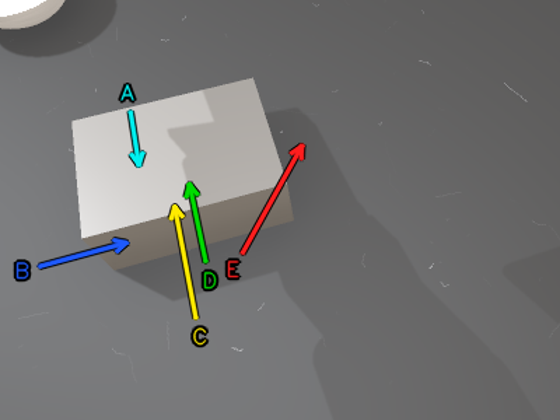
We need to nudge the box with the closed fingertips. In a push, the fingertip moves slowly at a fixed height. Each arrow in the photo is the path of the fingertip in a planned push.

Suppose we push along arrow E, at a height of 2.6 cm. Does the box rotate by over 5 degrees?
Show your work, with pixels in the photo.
The push goes from (242, 252) to (301, 145).
In the photo, it goes mostly up.
The center of mass is at (185, 171). Projected to the push's height, it's at (180, 161).
The push's line passes right of the center of mass.
Pushing up, right of the center of mass, turns it counterclockwise.
Answer: Yes
